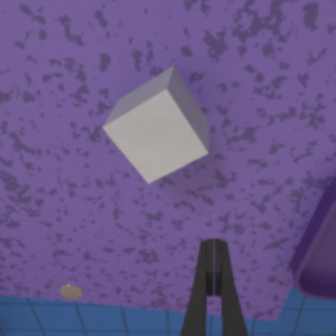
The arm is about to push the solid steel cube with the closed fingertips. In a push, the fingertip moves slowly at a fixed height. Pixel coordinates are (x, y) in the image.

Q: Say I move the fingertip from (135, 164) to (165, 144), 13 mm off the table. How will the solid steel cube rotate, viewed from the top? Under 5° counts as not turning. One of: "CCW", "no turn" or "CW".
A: CCW
